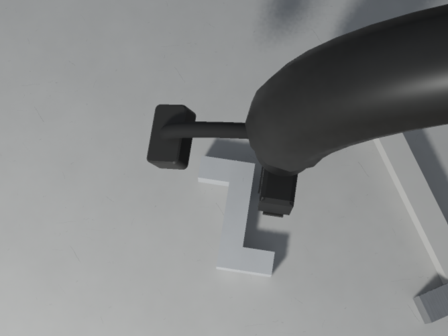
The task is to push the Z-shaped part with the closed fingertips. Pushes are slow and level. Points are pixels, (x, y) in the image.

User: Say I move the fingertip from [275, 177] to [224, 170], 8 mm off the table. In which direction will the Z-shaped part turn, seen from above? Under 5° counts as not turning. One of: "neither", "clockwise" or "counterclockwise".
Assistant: counterclockwise
